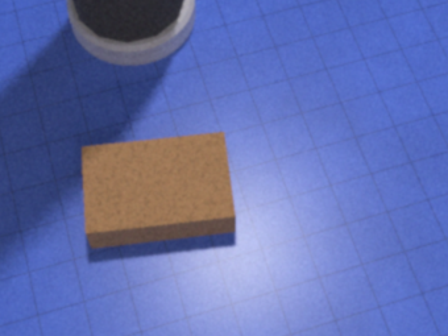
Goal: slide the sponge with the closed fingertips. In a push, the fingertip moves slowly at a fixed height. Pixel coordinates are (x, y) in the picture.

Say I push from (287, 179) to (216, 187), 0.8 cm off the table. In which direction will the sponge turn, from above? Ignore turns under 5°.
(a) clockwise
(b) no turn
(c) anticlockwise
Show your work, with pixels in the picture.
In the picture, it goes mostly left.
The center of mass is at (158, 189).
The push's line passes through the center of mass.
Pushing left, through the center of mass, slides it with almost no turn.
Answer: b
